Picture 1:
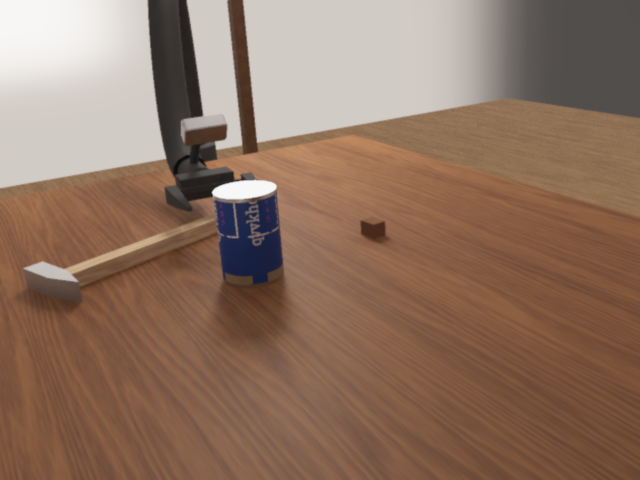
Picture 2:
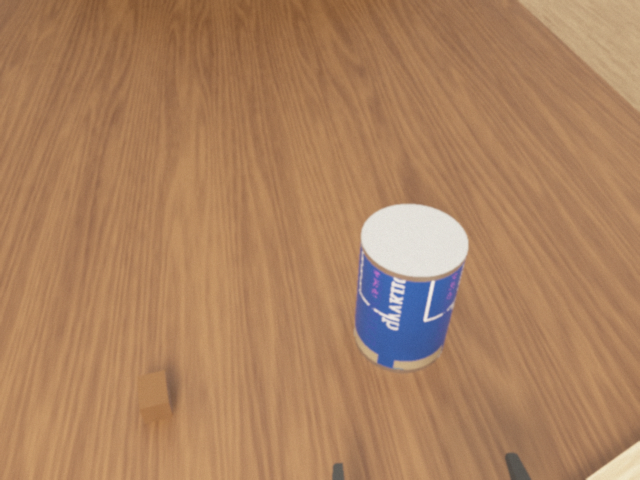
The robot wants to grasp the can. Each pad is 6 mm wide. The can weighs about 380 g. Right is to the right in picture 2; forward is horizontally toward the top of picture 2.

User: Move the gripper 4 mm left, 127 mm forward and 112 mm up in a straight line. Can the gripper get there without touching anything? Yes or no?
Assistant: Yes
